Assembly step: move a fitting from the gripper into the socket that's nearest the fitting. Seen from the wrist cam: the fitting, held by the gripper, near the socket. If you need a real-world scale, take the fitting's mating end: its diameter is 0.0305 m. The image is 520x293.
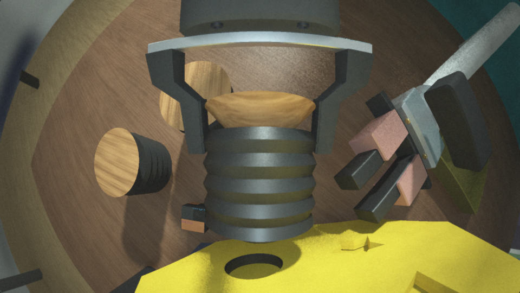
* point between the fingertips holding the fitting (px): [259, 150]
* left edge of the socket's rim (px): [226, 266]
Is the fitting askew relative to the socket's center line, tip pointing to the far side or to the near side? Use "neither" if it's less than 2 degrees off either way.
far side
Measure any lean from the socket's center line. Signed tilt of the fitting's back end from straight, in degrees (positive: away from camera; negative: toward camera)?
-7°
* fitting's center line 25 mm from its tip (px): [259, 187]
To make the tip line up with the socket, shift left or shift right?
left
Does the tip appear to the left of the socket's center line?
no
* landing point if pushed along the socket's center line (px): [263, 263]
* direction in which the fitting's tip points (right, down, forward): [-0.01, 1.00, -0.04]
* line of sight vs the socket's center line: 63 degrees
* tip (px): [259, 231]
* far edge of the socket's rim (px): [252, 254]
